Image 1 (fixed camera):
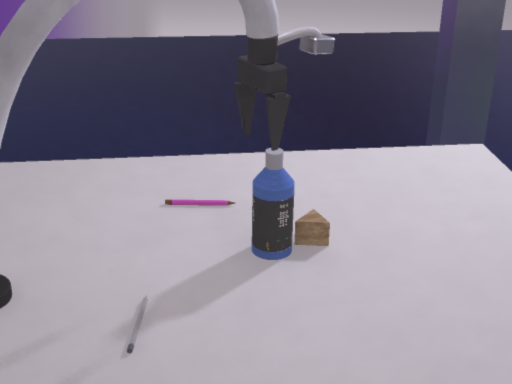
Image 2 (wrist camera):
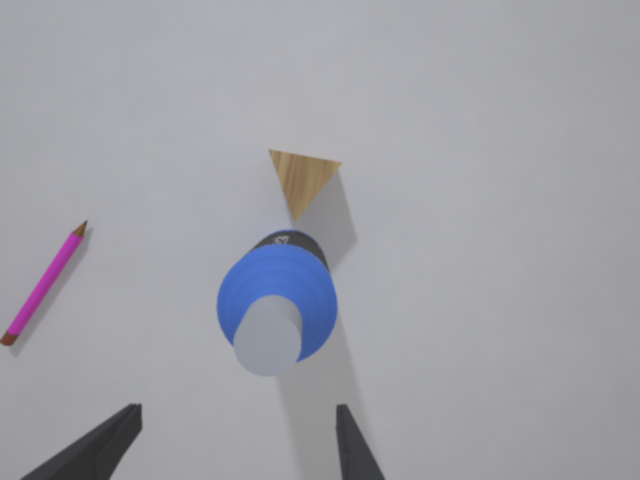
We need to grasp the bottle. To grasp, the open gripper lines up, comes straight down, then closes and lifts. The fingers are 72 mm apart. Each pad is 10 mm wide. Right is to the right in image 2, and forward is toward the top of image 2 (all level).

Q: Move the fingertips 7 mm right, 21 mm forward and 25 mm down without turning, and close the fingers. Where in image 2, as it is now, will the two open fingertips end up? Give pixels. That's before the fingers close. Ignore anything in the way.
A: [180, 337] and [347, 339]

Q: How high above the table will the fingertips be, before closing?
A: 170 mm

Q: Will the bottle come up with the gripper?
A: Yes

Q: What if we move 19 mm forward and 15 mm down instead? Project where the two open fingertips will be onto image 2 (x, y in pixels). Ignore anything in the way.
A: [156, 350] and [333, 351]

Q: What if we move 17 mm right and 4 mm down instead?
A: [191, 409] and [378, 410]

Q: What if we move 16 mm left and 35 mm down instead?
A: [139, 373] and [295, 374]

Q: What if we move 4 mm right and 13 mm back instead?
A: [155, 447] and [346, 447]

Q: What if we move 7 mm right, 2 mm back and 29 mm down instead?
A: [186, 384] and [346, 385]

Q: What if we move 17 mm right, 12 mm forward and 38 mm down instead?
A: [213, 345] and [365, 347]

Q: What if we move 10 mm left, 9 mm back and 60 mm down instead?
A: [173, 367] and [308, 368]
